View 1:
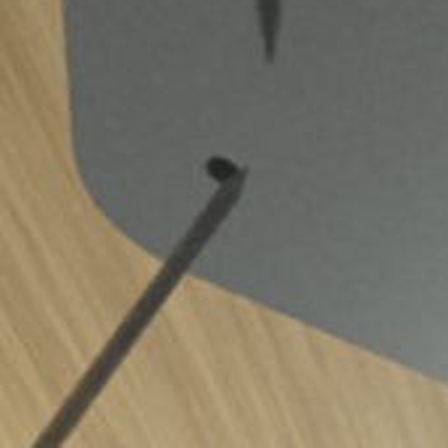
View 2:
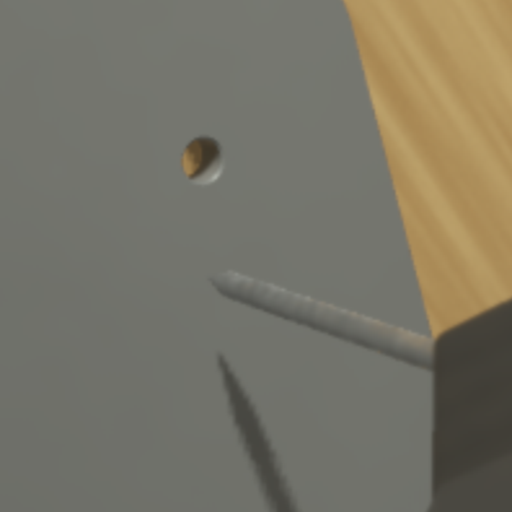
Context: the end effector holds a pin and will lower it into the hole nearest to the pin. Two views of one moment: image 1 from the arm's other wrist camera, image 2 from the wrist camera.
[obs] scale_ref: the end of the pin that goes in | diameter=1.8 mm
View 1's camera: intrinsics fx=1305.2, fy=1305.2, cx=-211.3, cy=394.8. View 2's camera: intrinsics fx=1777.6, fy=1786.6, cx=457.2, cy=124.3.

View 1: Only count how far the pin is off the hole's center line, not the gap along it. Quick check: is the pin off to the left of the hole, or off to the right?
It's off to the right.
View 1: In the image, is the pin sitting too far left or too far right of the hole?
Right
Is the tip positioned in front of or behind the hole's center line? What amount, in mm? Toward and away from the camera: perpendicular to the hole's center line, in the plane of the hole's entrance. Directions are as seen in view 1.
In front, 7.8 mm
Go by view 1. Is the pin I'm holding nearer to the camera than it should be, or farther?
It's nearer than it should be.
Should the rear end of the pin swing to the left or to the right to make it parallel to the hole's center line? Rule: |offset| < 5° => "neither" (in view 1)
neither
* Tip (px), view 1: (247, 167)
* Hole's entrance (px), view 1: (222, 171)
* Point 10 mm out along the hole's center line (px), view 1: (162, 253)
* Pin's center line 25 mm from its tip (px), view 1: (78, 402)
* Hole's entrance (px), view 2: (203, 160)
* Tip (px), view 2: (210, 278)
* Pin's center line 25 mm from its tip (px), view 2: (413, 349)
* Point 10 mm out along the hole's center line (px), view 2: (273, 178)
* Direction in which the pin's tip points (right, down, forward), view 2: [-0.60, -0.10, 0.79]
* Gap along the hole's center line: 4.0 mm
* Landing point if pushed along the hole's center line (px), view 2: (182, 268)
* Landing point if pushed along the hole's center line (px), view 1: (272, 132)
